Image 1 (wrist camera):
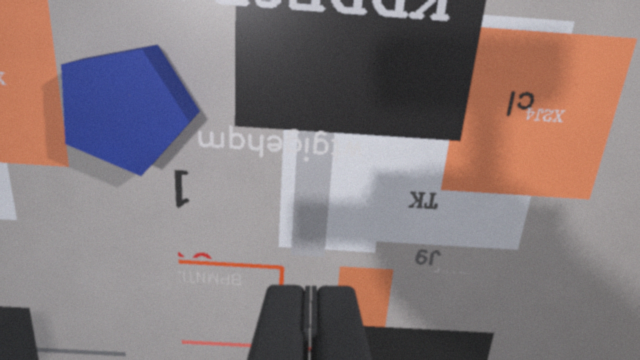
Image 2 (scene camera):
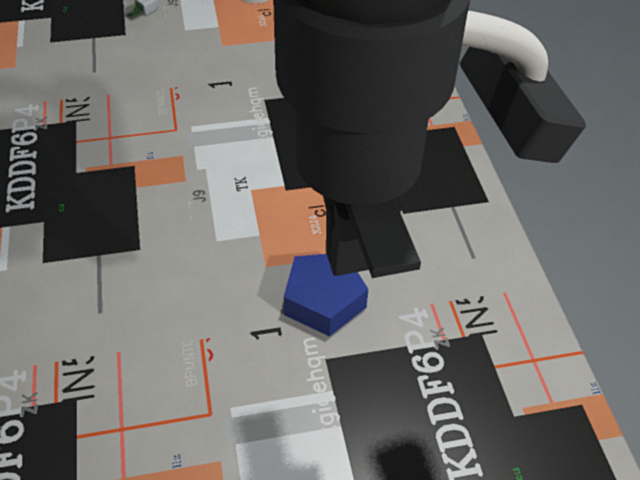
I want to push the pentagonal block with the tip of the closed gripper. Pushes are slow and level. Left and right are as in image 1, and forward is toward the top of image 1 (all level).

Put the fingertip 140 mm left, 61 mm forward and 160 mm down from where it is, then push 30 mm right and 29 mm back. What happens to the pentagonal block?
It slides along with almost no turn.
